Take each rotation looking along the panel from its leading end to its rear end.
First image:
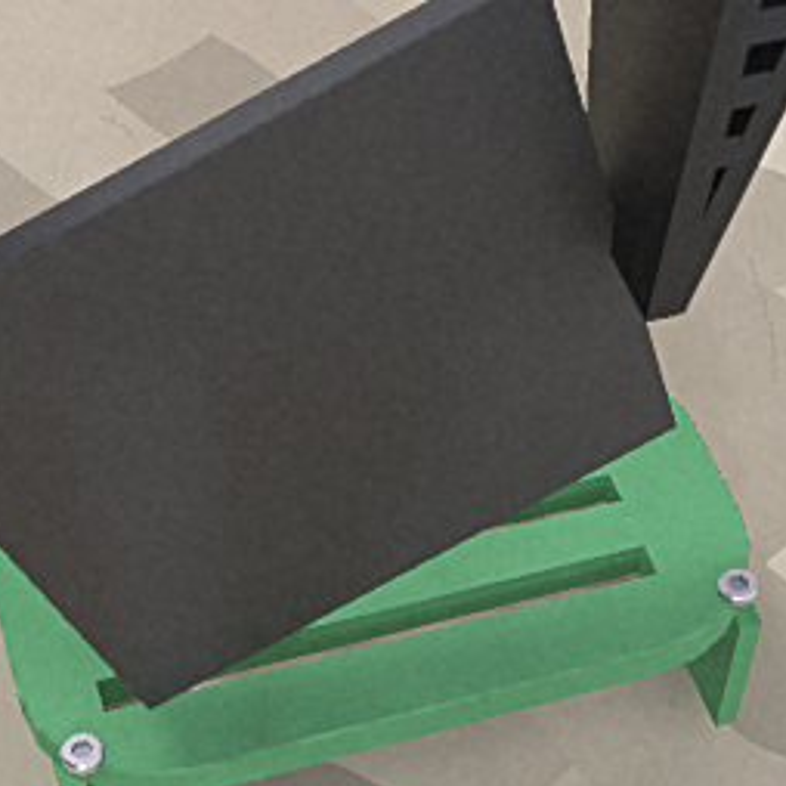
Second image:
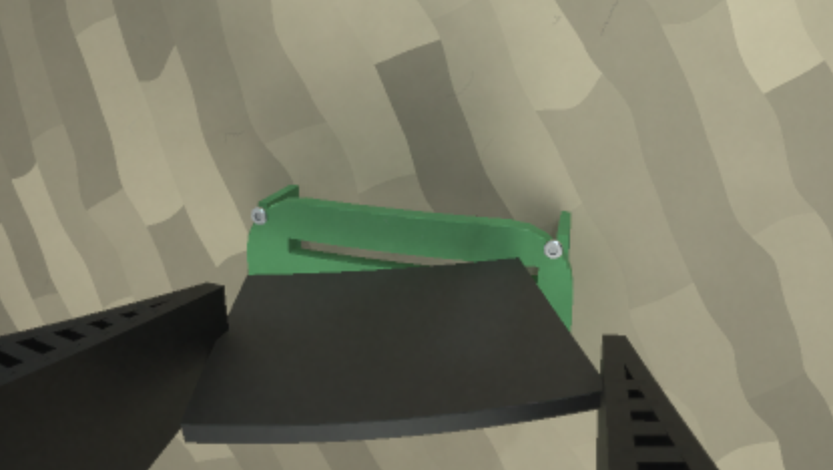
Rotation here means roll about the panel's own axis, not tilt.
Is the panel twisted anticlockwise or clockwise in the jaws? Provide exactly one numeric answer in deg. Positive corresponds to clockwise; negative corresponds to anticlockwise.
5.2
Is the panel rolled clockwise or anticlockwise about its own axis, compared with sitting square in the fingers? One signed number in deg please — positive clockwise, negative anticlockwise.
5.2
